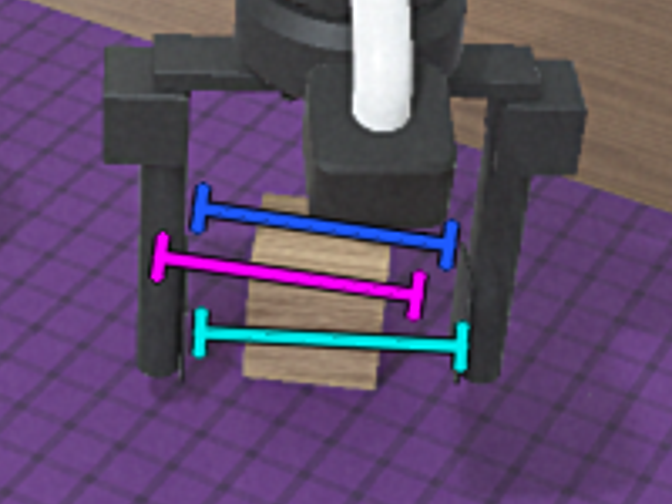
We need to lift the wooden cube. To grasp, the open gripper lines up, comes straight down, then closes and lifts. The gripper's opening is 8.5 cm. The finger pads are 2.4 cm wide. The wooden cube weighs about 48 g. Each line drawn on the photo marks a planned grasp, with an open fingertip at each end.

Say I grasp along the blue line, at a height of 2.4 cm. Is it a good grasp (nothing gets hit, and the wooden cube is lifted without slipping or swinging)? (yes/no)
no
